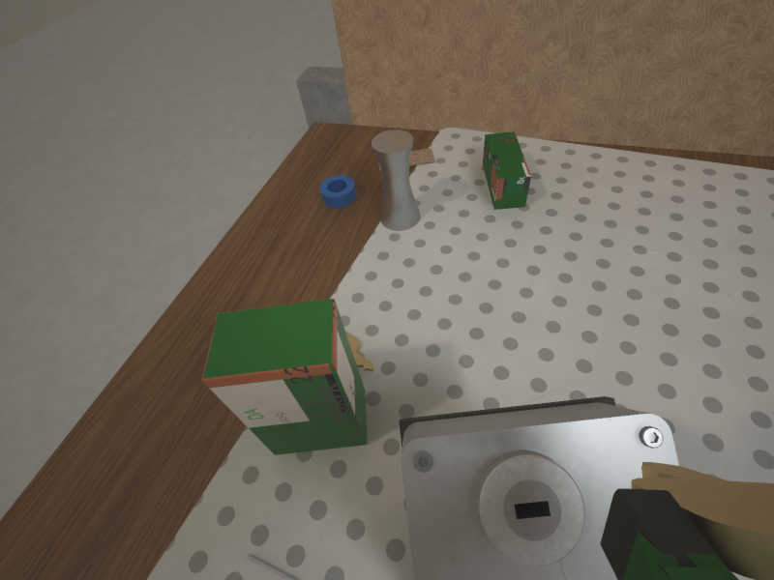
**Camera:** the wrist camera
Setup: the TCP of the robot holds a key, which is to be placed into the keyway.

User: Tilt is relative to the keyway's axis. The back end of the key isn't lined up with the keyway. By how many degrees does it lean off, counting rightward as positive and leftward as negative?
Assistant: -3°
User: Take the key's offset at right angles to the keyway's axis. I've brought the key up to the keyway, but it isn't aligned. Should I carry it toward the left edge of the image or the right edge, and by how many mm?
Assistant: The left edge, 14.4 mm
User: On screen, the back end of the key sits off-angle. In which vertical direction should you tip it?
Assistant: Down
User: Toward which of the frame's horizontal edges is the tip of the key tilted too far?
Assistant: Toward the bottom edge
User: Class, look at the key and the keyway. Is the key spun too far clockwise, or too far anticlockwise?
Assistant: clockwise
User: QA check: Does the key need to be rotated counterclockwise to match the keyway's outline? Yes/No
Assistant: Yes
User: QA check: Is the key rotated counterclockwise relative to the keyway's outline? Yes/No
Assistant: No
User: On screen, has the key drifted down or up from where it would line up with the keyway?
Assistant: Up
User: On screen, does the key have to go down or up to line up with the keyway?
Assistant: Down
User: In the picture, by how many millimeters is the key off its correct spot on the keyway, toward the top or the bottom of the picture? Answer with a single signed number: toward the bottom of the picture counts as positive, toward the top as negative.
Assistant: -15.1 mm
